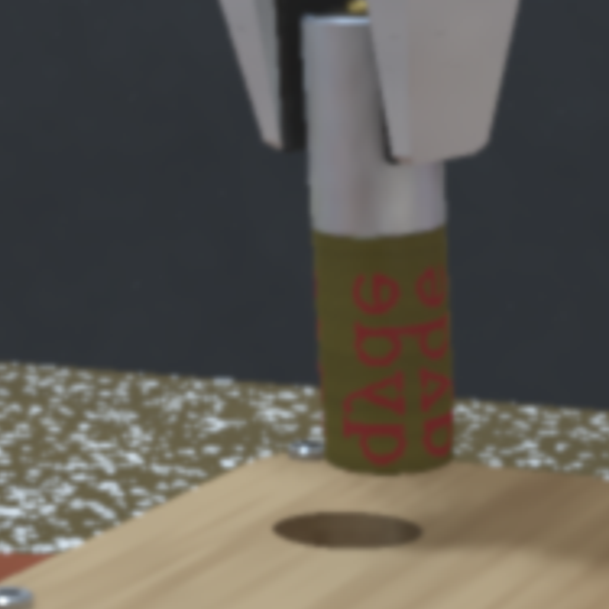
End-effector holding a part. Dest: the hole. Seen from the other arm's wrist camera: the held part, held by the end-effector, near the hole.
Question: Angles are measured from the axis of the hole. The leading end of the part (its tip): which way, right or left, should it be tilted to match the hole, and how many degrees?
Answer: Left, 2.2°
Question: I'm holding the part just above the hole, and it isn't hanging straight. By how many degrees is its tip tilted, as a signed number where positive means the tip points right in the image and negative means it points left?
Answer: 2.2°
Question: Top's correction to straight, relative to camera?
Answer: 3.3° away from the camera.
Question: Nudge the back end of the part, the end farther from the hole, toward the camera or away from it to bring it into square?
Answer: Away from it
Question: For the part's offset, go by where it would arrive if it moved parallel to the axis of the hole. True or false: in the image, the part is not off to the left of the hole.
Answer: True
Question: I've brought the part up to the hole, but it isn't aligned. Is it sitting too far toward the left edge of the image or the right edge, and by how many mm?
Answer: The right edge, 5 mm
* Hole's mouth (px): (347, 529)
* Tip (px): (389, 459)
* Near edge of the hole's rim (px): (346, 549)
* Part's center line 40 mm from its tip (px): (372, 102)
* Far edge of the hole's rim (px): (347, 511)
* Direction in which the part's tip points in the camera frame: [0.08, 0.99, 0.14]
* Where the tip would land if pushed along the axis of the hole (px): (390, 536)
